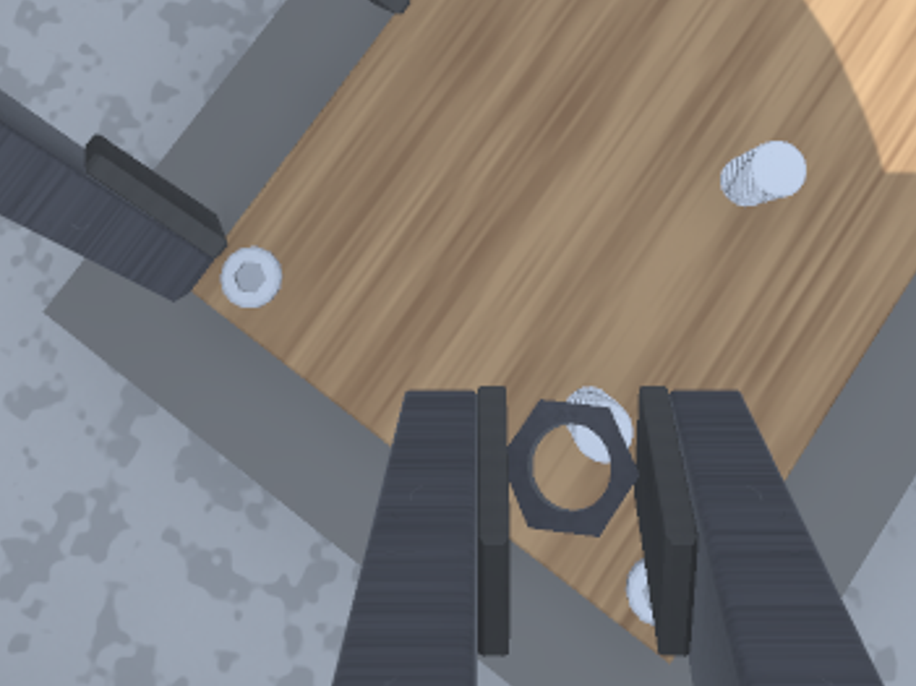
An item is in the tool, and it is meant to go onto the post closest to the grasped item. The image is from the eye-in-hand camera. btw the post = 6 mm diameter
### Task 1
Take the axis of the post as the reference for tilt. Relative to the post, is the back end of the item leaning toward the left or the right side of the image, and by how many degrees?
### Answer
Toward the left side, 7.0 degrees
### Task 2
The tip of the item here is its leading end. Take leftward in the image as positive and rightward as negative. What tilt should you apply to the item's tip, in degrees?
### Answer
7.0°
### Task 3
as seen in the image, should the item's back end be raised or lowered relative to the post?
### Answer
it should be lowered.
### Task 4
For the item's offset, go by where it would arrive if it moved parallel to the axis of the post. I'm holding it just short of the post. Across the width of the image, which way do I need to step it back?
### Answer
To the right.
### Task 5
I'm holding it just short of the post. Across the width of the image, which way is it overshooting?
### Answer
To the left.
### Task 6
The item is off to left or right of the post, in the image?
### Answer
Left
